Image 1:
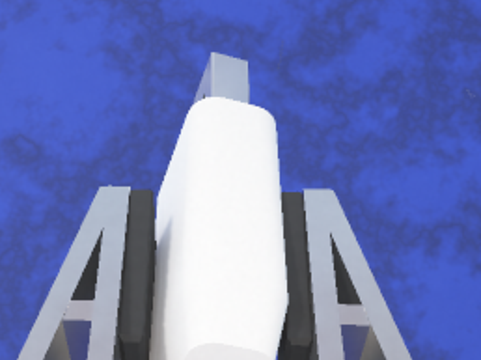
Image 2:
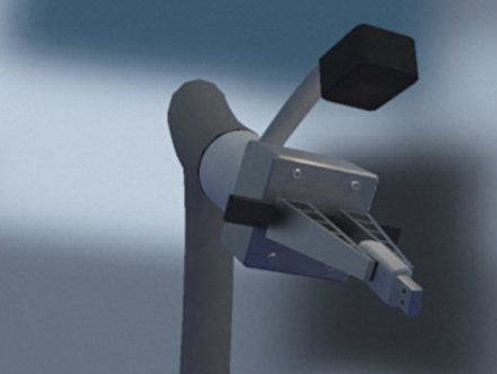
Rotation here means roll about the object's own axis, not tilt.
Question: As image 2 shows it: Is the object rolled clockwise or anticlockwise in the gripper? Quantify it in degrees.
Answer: 16 degrees anticlockwise

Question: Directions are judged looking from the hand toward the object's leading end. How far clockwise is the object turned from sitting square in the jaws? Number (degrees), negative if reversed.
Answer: +16
